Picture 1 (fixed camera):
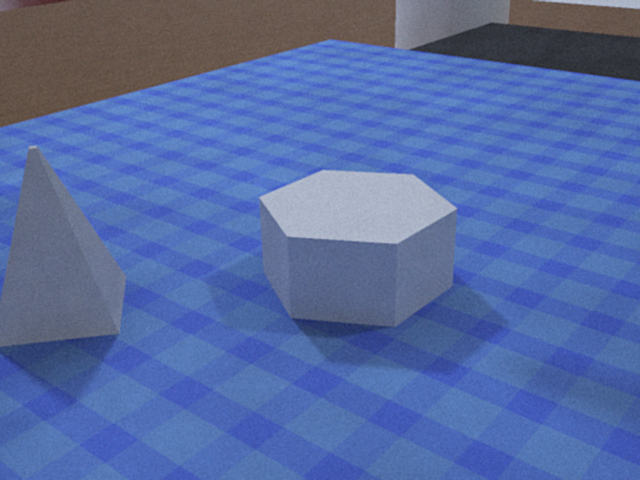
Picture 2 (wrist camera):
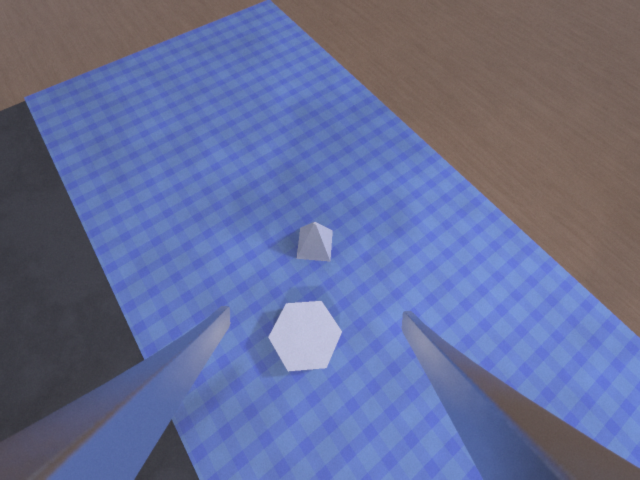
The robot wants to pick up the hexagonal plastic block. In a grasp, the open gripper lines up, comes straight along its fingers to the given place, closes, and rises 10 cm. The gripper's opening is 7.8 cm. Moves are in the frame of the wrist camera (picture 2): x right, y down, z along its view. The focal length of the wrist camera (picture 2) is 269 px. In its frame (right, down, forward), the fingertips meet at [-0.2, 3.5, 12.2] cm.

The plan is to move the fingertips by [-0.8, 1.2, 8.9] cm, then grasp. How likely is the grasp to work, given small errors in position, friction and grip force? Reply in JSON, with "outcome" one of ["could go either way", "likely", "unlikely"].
{"outcome": "could go either way"}
